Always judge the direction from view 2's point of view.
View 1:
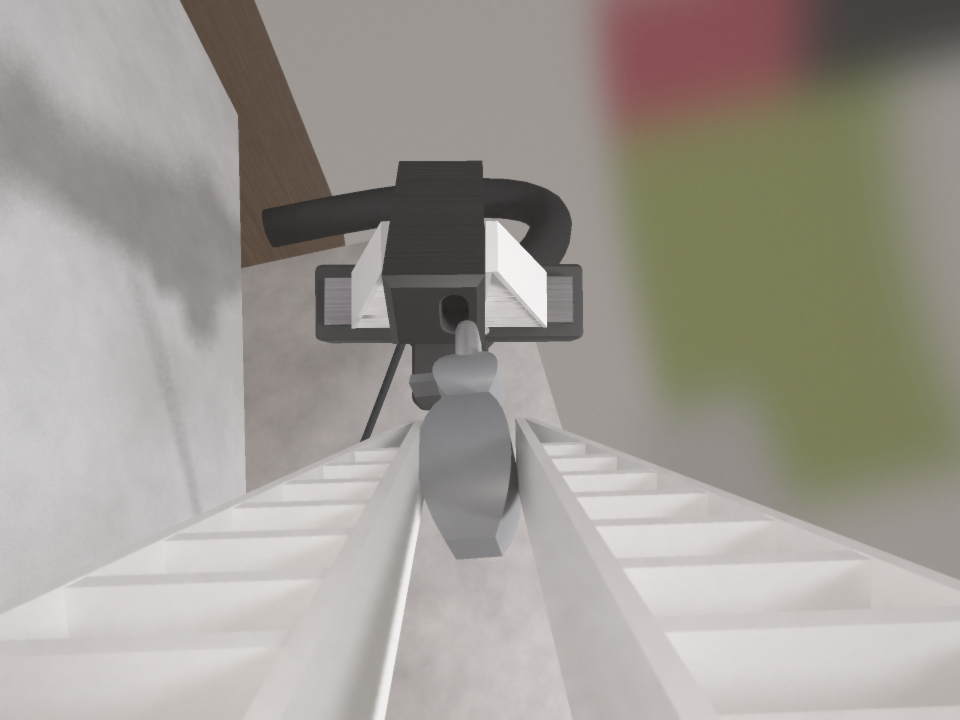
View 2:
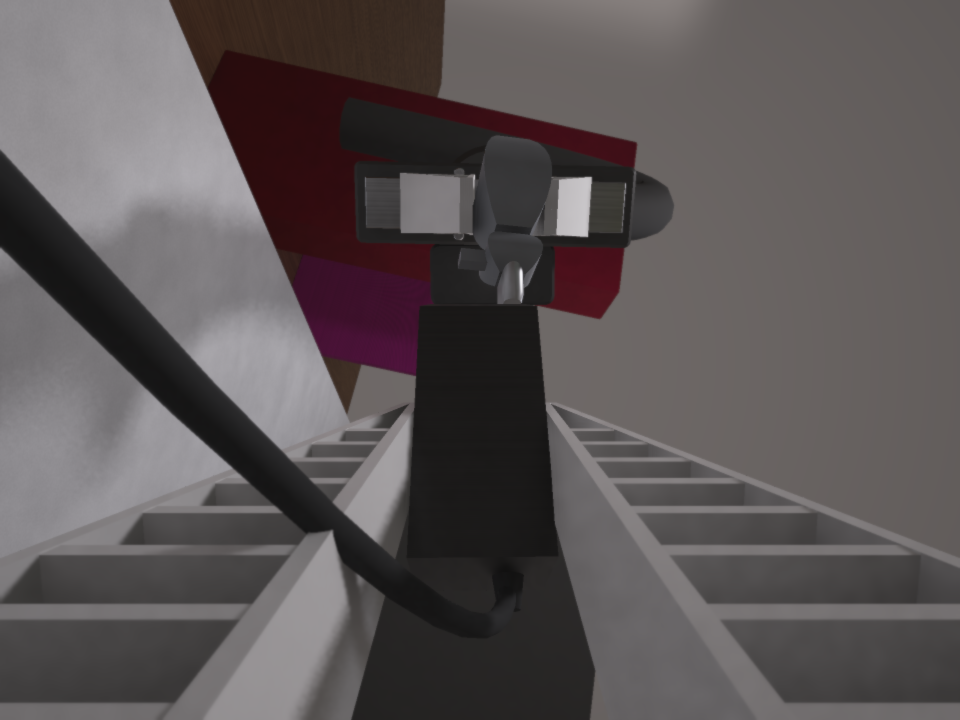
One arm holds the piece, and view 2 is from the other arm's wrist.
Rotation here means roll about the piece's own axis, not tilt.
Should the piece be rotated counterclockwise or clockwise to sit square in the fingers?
counterclockwise
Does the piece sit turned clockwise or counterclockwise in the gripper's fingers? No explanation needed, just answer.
clockwise
